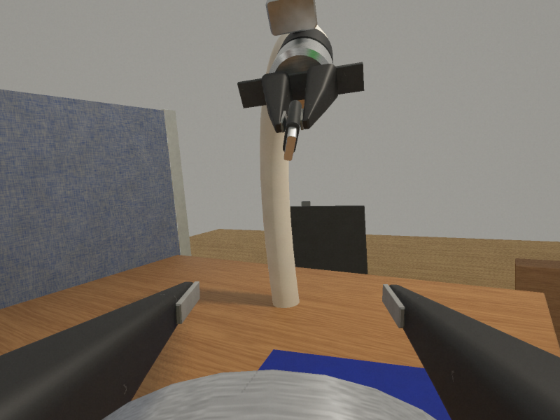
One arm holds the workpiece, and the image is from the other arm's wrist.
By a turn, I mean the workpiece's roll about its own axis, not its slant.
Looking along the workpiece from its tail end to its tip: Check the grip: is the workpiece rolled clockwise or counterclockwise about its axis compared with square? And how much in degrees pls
19 degrees counterclockwise
